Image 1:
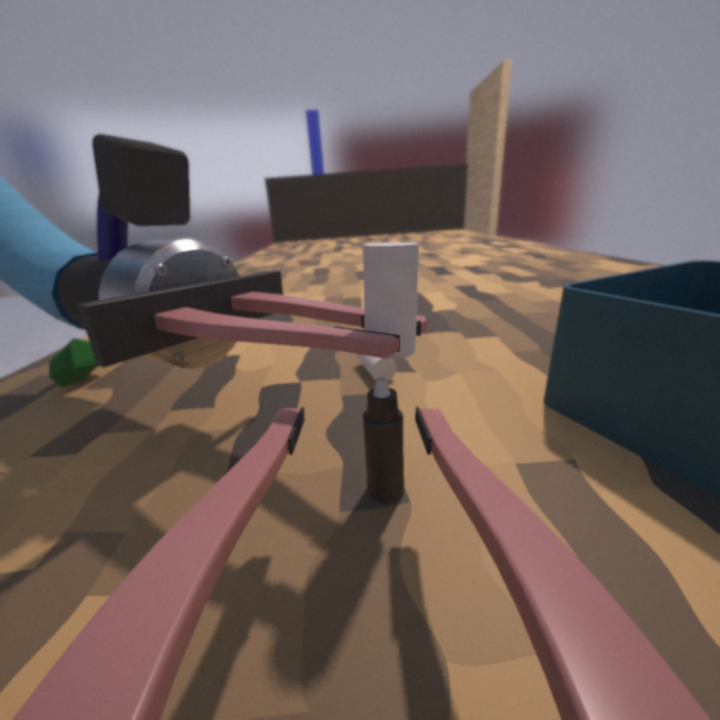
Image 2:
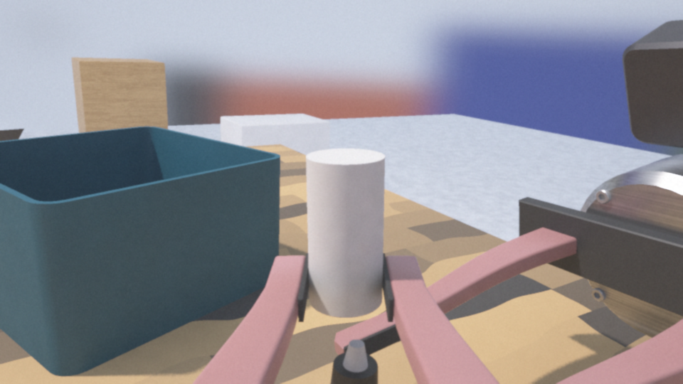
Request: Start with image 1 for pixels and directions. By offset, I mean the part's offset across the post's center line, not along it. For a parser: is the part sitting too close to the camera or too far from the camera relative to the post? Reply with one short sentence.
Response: It is too far from the camera.

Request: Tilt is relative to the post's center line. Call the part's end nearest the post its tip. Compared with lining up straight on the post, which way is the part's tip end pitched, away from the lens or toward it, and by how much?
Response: Toward the lens, 2°

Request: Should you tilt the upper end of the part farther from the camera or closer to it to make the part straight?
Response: closer

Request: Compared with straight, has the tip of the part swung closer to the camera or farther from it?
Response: closer

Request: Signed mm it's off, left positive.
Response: -3.4 mm

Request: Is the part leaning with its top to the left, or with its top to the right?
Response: Top to the right
